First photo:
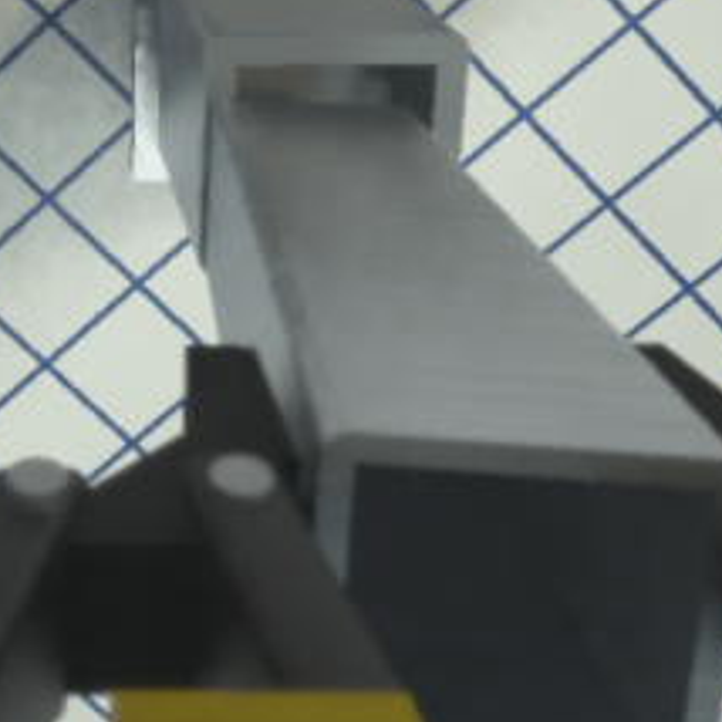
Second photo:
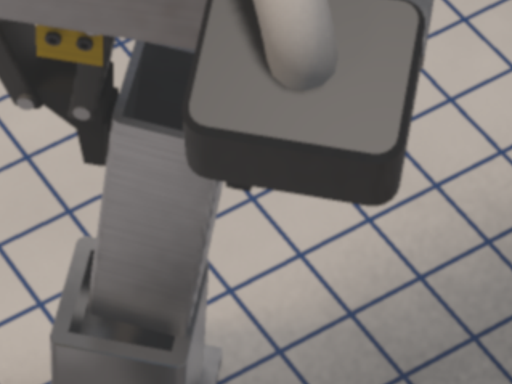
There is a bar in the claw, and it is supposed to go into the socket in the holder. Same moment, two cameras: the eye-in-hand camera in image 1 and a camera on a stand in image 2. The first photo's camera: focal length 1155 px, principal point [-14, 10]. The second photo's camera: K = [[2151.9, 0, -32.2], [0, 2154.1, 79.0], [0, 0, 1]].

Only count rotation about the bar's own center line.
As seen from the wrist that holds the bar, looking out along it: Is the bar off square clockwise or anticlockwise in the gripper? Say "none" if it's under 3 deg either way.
none
